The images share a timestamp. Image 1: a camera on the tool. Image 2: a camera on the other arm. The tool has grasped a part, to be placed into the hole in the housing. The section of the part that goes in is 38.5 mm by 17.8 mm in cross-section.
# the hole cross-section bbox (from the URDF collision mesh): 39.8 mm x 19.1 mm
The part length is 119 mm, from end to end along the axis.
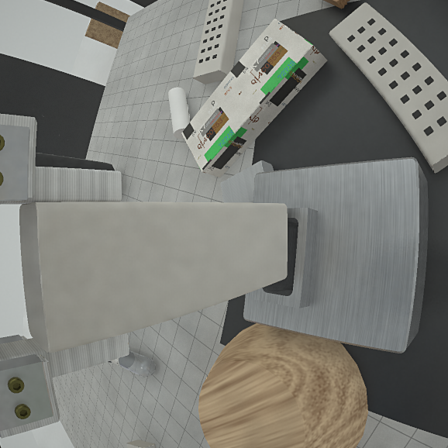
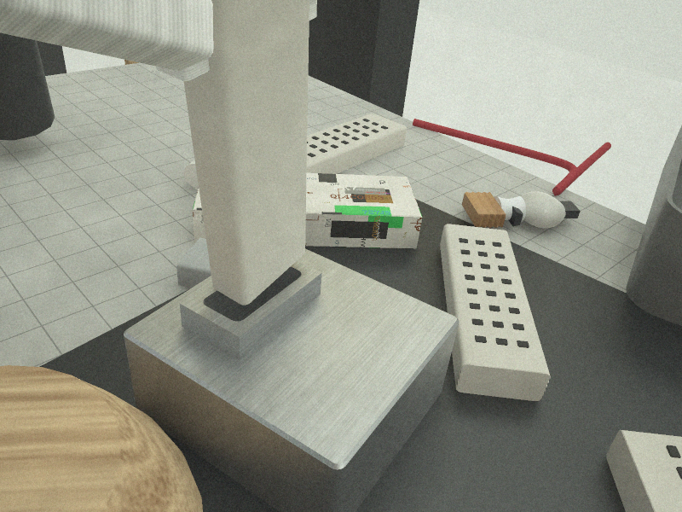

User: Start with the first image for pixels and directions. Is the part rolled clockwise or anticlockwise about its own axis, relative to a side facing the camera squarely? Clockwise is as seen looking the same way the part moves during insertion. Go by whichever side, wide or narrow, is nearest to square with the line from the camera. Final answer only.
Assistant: clockwise
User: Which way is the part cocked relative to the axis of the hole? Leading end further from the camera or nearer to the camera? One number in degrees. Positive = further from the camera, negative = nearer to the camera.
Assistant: +4.2
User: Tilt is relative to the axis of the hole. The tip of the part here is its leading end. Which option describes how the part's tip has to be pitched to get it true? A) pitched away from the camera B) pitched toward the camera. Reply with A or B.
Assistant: B
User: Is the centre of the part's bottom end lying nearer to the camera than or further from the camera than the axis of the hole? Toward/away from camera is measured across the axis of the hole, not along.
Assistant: further
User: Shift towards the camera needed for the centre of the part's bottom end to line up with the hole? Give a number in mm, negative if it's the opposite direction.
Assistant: +3.3
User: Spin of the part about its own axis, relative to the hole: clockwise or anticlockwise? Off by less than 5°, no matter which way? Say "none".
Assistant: none
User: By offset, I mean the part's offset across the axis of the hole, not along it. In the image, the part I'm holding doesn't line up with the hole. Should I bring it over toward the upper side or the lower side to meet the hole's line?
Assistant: lower
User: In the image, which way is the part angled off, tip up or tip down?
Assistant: Tip up
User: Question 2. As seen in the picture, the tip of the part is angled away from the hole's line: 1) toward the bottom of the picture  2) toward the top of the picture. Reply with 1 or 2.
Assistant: 2
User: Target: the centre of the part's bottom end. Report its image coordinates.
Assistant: (272, 241)
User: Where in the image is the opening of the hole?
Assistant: (280, 256)
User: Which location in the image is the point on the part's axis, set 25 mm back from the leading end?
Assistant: (244, 246)
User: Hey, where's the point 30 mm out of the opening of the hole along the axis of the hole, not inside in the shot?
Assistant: (244, 254)
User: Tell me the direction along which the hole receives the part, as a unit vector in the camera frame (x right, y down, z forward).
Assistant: [0.75, 0.12, 0.65]
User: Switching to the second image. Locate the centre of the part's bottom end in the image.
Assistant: (260, 268)
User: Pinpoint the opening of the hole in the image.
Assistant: (254, 287)
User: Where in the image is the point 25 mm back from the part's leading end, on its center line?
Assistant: (257, 219)
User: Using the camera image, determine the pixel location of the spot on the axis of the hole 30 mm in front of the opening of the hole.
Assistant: (254, 220)
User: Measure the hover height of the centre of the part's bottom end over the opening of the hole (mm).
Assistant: 3.5
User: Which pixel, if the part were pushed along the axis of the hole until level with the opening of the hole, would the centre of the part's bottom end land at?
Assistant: (260, 275)
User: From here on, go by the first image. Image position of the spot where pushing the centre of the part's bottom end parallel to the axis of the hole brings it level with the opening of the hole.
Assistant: (276, 241)
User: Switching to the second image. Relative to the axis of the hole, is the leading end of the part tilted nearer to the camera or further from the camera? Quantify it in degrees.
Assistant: 9.3° further
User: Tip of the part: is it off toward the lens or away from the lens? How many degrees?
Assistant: Away from the lens, 9.3°
